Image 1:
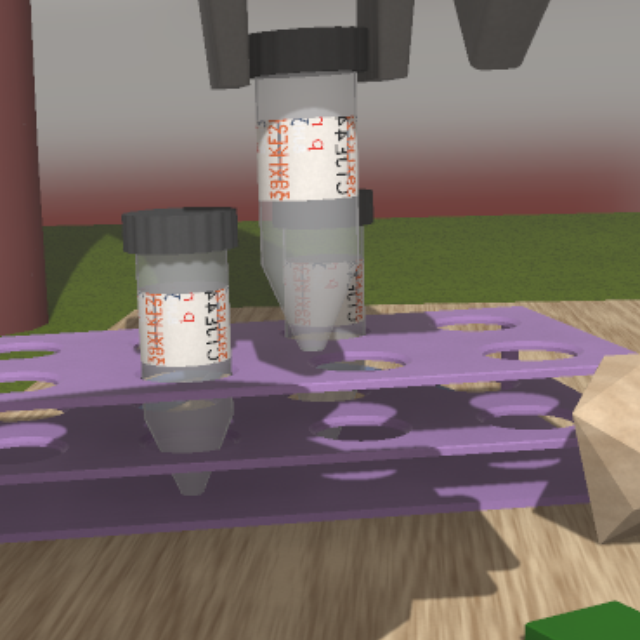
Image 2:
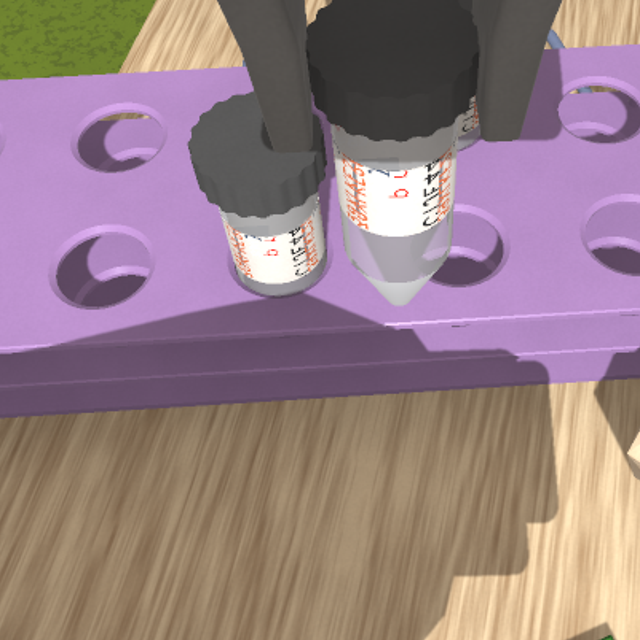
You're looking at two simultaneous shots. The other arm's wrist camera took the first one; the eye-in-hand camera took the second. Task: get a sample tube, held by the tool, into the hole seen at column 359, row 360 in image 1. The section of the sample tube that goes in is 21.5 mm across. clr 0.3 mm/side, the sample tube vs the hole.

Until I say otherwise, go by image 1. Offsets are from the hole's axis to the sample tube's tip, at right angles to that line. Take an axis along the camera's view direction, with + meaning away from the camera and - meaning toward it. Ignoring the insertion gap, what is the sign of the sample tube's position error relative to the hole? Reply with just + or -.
-

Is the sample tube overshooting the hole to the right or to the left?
left

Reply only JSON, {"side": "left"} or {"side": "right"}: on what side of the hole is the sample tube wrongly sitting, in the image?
{"side": "left"}
